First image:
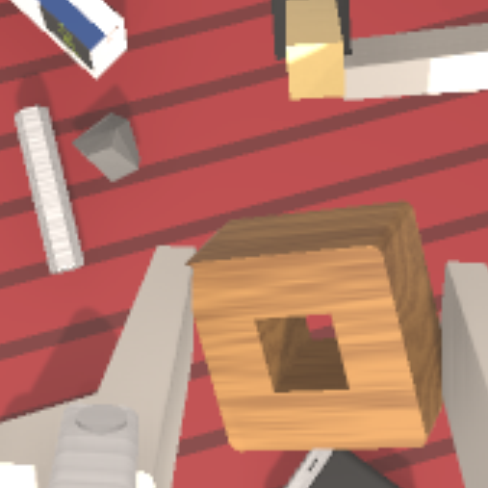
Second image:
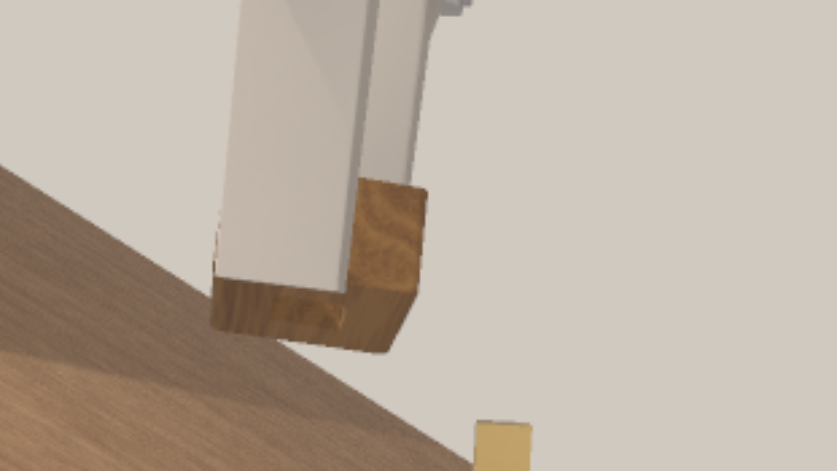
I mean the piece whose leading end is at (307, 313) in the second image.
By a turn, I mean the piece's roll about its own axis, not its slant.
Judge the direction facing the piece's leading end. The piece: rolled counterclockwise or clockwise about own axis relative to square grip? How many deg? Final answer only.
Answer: Clockwise, 17.9 deg
